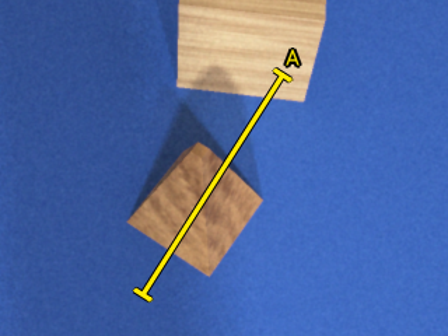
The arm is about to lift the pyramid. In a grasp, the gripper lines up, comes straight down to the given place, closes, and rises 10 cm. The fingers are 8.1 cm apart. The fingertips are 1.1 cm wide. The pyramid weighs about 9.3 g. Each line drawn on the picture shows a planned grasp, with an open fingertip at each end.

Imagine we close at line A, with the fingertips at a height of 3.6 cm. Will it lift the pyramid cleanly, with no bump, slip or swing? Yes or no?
No
